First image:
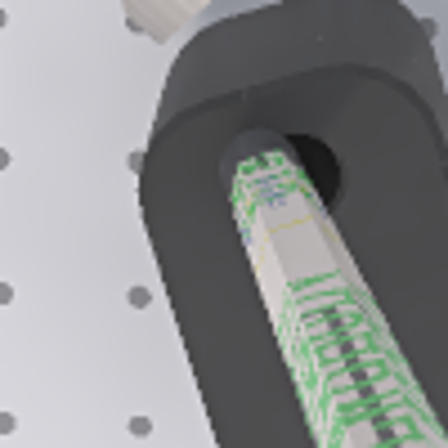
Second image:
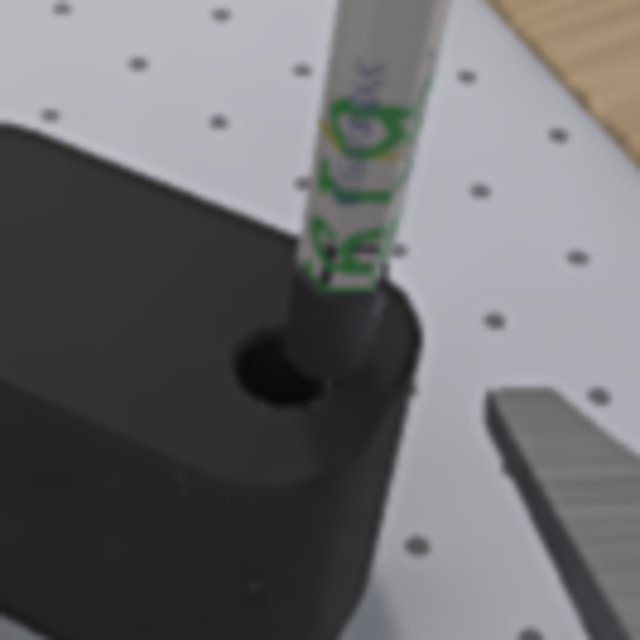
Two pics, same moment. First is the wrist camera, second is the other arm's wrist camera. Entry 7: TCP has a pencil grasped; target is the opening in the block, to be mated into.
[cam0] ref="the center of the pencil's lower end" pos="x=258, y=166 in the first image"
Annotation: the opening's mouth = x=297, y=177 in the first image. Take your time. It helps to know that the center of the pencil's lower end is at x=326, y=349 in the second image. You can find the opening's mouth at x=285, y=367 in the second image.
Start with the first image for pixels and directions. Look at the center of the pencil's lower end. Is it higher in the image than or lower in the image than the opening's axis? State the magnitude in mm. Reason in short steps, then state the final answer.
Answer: Leading end at x=258, y=166, opening at x=297, y=177
Gap along the axis ≈ 0.6 mm
Pushed straight in, it lands at x=258, y=164
Its miss has a component of 13.0 px up in the image
Scale that way ≈ 9.25 px/mm
Offset = 13.0 / 9.25 = 1.4 mm
Answer: 1.4 mm higher
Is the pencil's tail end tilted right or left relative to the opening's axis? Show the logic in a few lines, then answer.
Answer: Leading end at x=258, y=166
50 mm back along its center line: x=298, y=257
If it were straight, that would be at x=238, y=312
The difference has a component of 60.3 px right
At about 11.35 px/mm, that's 60.3 / 11.35 = 5.3 mm
Its tail end leans asin(5.3 / 50) = 6° that way, so its leading end points left
Answer: Right
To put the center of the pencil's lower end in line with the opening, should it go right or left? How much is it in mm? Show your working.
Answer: Leading end at x=258, y=166, opening at x=297, y=177
Gap along the axis ≈ 0.6 mm
Pushed straight in, it lands at x=258, y=164
Its miss has a component of 38.5 px left
Scale that way ≈ 9.48 px/mm
Offset = 38.5 / 9.48 = 4.1 mm
Answer: 4.1 mm right
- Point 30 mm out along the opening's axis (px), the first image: x=290, y=260
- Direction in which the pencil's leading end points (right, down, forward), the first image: [-0.10, -0.29, 0.95]
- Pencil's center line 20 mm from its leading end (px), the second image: x=350, y=223
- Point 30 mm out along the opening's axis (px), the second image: x=317, y=129
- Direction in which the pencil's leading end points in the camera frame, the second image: [0.00, 0.49, 0.87]
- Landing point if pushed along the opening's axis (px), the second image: x=325, y=353
